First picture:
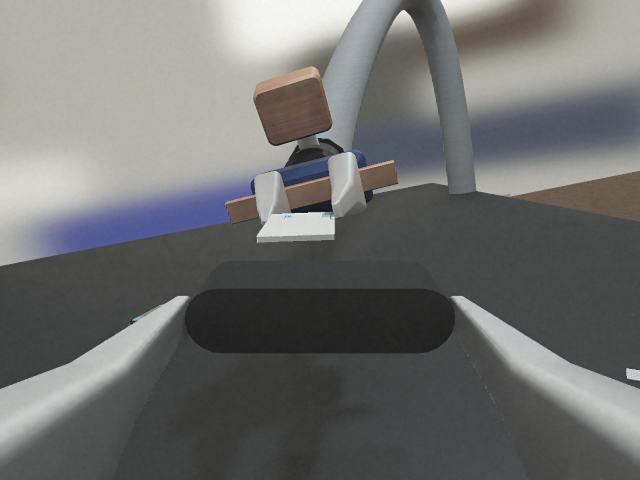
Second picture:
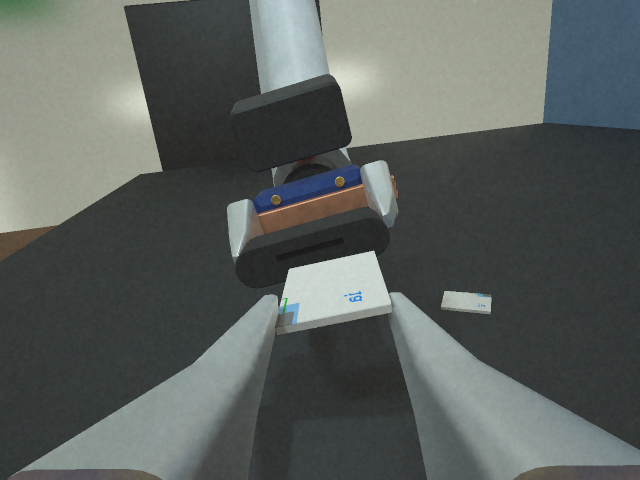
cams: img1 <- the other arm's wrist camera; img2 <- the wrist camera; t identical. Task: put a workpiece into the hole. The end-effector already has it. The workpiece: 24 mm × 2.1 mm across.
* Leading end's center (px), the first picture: (295, 238)
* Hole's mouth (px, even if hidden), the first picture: (321, 282)
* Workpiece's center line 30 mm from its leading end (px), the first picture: (302, 216)
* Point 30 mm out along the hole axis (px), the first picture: (320, 244)
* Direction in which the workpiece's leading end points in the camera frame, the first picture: [-0.03, 0.28, -0.96]
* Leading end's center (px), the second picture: (331, 263)
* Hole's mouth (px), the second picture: (309, 249)
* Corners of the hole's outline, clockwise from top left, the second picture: (274, 255), (342, 237), (344, 243), (277, 262)
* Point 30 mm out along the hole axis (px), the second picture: (307, 282)
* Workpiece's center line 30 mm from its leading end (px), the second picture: (333, 315)
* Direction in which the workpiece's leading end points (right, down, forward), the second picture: [0.02, -0.30, 0.95]
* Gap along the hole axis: 27.6 mm
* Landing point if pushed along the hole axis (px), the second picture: (329, 236)
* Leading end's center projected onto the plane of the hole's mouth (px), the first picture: (288, 272)
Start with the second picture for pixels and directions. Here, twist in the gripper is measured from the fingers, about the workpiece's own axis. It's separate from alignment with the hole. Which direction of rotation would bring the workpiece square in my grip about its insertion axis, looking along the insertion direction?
Clockwise
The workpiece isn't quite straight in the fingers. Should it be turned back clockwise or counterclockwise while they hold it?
It should be turned back clockwise, 12 degrees.
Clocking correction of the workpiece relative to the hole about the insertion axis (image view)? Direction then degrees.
CCW 3 deg
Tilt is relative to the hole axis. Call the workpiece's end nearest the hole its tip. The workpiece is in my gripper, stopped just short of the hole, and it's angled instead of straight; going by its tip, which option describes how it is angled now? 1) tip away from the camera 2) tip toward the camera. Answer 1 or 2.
2
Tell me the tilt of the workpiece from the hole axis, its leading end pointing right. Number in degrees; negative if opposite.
+2
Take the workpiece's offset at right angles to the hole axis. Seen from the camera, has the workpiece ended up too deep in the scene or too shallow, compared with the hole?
Too shallow
